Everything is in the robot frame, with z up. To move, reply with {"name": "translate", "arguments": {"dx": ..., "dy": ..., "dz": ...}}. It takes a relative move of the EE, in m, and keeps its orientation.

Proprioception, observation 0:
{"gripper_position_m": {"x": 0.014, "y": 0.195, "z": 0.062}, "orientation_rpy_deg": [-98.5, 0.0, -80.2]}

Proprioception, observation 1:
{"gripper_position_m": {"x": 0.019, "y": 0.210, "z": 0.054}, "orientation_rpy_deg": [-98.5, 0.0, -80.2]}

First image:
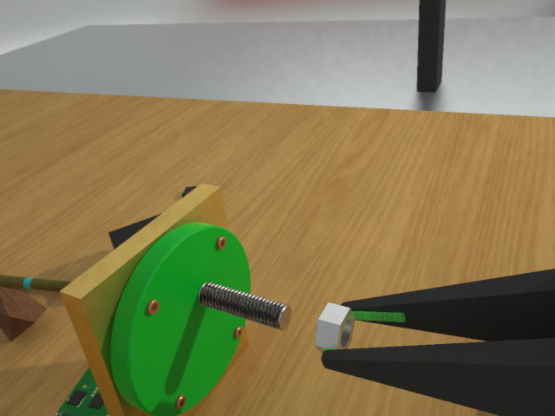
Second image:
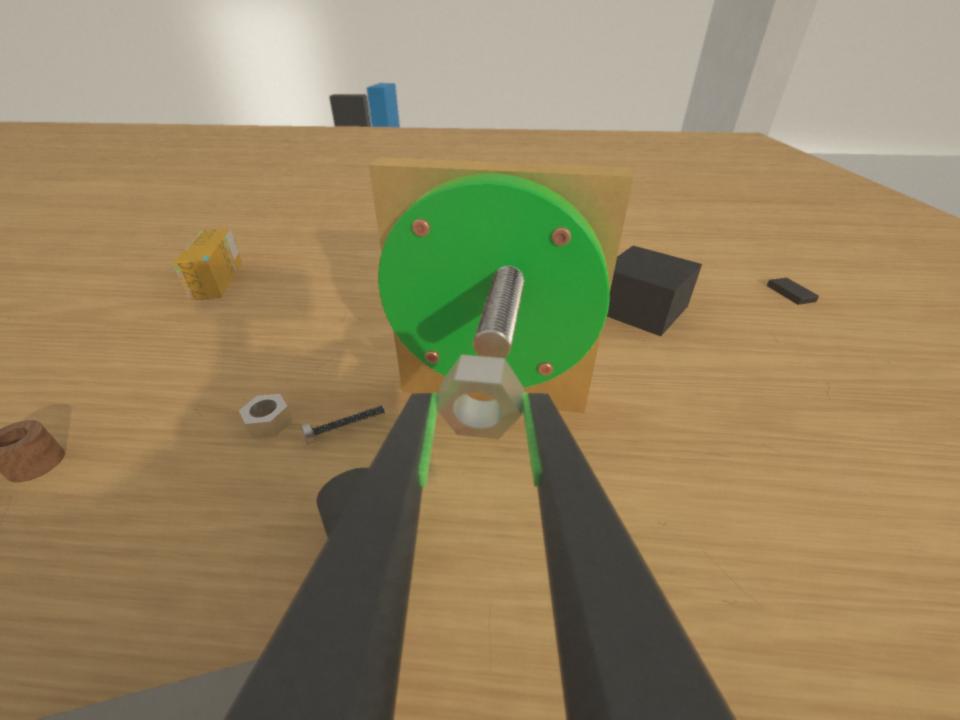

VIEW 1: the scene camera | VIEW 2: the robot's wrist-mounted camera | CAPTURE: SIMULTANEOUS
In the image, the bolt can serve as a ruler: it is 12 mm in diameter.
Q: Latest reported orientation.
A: [-98.5, 0.0, -80.2]
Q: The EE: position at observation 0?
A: {"x": 0.014, "y": 0.195, "z": 0.062}
